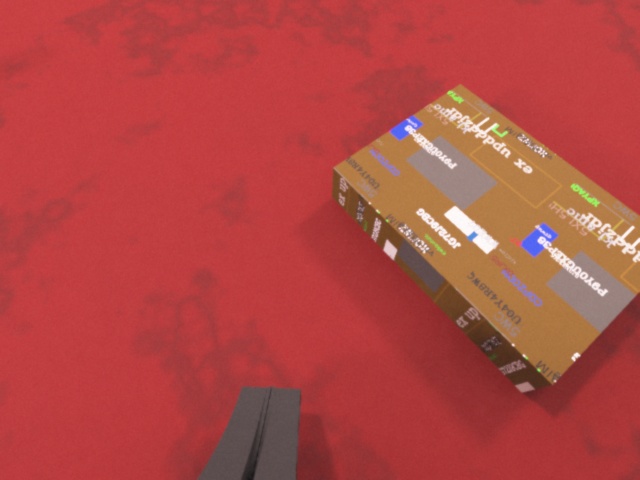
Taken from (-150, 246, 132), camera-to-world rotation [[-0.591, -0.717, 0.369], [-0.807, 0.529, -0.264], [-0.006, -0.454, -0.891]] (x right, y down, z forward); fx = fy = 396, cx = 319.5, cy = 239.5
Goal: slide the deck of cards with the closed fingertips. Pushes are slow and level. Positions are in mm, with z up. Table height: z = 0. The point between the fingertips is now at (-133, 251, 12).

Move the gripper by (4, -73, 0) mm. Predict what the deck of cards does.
It slides along with almost no turn.

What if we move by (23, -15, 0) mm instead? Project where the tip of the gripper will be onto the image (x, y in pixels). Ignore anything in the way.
(272, 303)

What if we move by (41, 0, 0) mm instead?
(203, 287)

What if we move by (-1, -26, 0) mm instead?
(345, 345)
